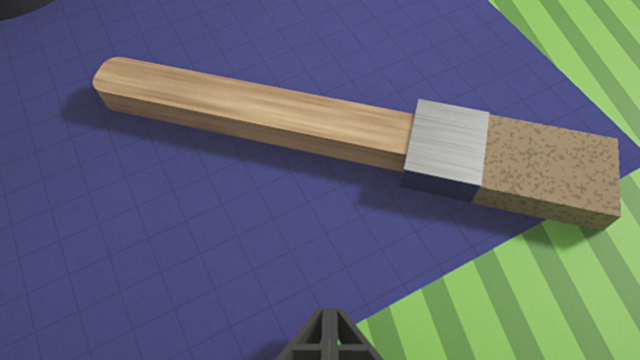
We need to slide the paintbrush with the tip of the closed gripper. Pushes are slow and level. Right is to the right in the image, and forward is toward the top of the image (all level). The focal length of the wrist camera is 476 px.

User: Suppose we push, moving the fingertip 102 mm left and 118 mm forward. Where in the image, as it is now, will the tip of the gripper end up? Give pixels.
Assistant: (88, 40)

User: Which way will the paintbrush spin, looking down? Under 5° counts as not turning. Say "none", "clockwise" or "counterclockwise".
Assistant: clockwise

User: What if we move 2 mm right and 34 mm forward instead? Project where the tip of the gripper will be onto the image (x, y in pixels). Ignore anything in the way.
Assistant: (334, 219)

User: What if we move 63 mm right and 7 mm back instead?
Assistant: (545, 345)

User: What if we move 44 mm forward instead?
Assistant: (328, 191)
